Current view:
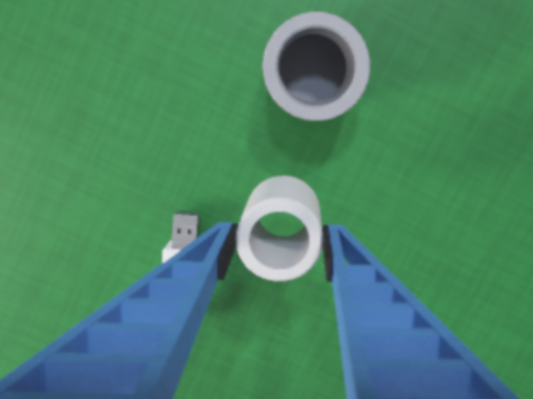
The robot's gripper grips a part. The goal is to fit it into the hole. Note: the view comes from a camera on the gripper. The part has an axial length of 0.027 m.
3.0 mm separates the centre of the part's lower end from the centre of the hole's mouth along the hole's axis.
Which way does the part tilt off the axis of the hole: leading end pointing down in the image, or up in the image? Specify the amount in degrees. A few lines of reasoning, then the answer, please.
Leading end at (283, 211)
20 mm back along its center line: (280, 232)
If it were straight, that would be at (282, 231)
The difference has a component of 1.4 px down in the image
At about 3.8 px/mm, that's 1.4 / 3.8 = 0.4 mm
Its rear end leans asin(0.4 / 20) = 1° that way, so its leading end points up in the image
=> Up, 1 degree
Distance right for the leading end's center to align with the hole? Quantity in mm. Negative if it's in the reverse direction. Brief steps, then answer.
Leading end at (283, 211), hole at (316, 67)
Gap along the axis ≈ 3.0 mm
Pushed straight in, it lands at (283, 209)
Its miss has a component of 33.5 px left
Scale that way ≈ 3.45 px/mm
Offset = 33.5 / 3.45 = 9.7 mm
=> 9.7
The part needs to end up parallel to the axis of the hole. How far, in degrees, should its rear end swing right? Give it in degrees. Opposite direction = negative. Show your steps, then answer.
Leading end at (283, 211)
20 mm back along its center line: (280, 232)
If it were straight, that would be at (282, 231)
The difference has a component of 1.6 px left
At about 3.93 px/mm, that's 1.6 / 3.93 = 0.4 mm
Its rear end leans asin(0.4 / 20) = 1° that way, so its leading end points right
=> 1
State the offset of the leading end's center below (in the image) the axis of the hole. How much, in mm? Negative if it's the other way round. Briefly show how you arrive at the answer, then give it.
Leading end at (283, 211), hole at (316, 67)
Gap along the axis ≈ 3.0 mm
Pushed straight in, it lands at (283, 209)
Its miss has a component of 141.8 px down in the image
Scale that way ≈ 3.43 px/mm
Offset = 141.8 / 3.43 = 41.3 mm
=> 41.3
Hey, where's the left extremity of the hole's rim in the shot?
(277, 67)
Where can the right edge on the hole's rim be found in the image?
(355, 67)
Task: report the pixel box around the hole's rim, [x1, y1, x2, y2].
[277, 27, 355, 106]
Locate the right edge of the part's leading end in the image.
(319, 211)
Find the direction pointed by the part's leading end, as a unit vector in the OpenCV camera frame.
[-0.01, -0.18, 0.98]
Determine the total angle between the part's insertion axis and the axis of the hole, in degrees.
2 degrees
